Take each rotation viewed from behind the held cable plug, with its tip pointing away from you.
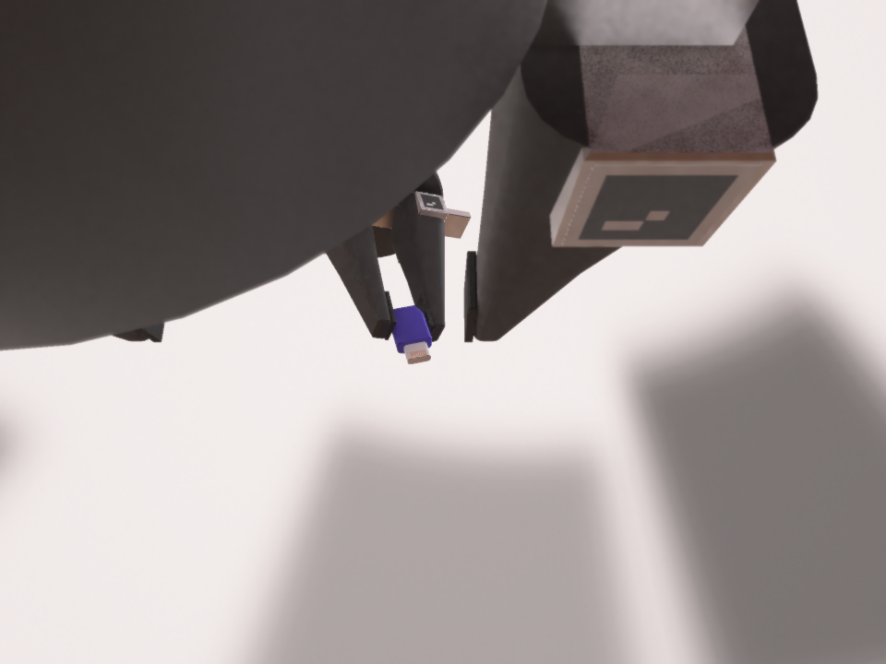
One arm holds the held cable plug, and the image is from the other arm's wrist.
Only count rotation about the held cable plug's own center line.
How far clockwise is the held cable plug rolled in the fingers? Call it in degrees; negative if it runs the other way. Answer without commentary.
19

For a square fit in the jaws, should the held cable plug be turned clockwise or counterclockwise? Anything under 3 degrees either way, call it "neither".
Counterclockwise
